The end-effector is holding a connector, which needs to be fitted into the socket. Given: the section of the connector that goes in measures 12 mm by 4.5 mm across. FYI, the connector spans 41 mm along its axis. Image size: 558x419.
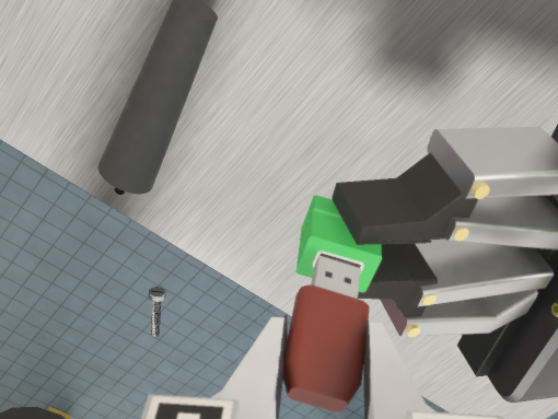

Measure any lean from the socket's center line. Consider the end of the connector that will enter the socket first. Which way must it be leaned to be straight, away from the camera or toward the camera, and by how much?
Away from the camera, 12°
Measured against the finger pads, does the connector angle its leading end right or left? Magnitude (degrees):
5° right
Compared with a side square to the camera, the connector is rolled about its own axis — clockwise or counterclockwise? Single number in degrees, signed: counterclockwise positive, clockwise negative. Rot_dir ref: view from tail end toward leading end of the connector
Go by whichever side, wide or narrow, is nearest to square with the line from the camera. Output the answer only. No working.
-14
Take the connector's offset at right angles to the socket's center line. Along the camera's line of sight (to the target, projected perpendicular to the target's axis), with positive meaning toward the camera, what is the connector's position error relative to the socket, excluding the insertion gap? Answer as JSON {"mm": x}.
{"mm": 7}
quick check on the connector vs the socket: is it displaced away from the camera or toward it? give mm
toward the camera, 7 mm
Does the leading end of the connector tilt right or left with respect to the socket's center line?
right
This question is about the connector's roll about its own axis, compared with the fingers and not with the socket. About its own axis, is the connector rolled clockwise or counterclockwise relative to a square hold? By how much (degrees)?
17° clockwise
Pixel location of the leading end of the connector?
(337, 266)
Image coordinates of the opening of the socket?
(338, 265)
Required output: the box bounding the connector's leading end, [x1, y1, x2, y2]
[314, 254, 361, 277]
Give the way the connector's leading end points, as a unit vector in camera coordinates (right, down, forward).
[0.16, -0.78, 0.60]
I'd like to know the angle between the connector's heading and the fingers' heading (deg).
12
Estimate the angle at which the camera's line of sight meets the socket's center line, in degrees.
37
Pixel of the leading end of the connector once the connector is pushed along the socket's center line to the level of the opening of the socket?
(338, 245)
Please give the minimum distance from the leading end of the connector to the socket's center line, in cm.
0.7
